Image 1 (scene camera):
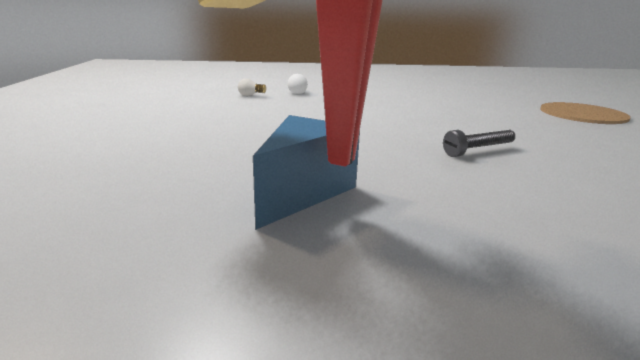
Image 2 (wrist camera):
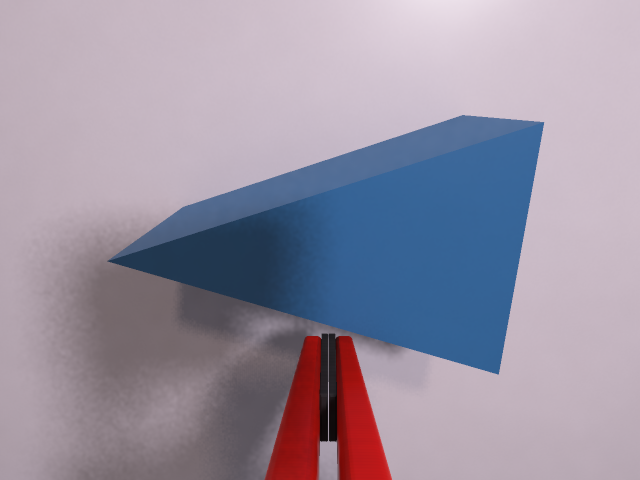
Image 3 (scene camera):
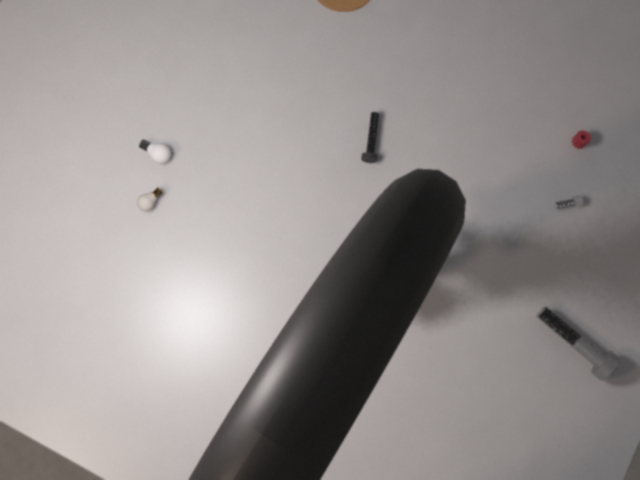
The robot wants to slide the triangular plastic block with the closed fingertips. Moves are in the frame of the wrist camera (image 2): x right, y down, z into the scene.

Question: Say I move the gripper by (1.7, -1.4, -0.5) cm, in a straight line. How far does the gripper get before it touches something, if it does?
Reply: About 0.9 cm

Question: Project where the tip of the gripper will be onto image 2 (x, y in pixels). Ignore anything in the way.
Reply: (398, 303)

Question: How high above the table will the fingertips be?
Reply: 3.2 cm

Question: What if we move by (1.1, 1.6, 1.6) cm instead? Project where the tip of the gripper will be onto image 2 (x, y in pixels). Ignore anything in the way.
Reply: (364, 391)

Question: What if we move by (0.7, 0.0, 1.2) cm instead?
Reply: (350, 341)
